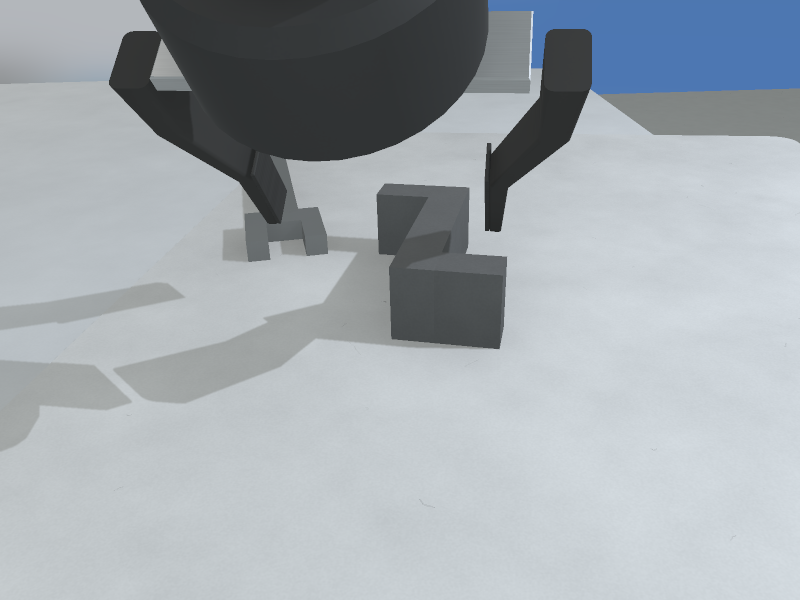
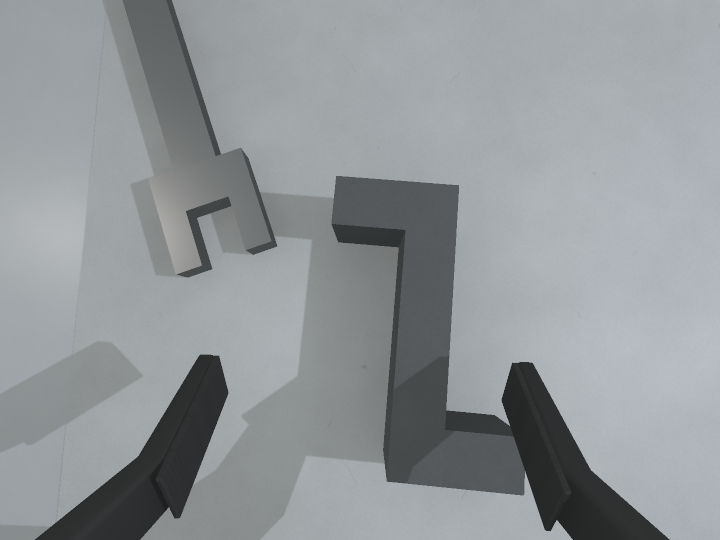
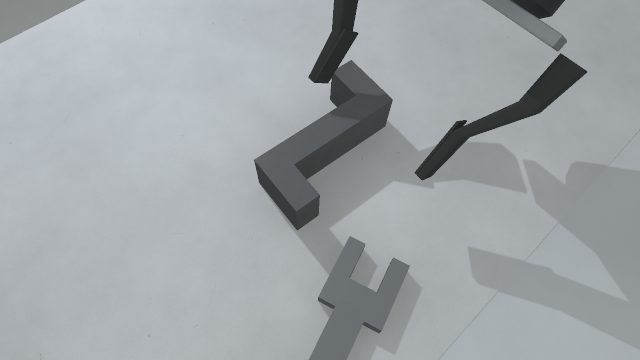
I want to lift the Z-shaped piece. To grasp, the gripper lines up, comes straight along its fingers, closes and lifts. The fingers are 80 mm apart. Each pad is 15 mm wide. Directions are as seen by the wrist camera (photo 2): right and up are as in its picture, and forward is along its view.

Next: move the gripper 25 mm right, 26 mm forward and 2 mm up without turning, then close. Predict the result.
It's held firmly, and lifts cleanly.
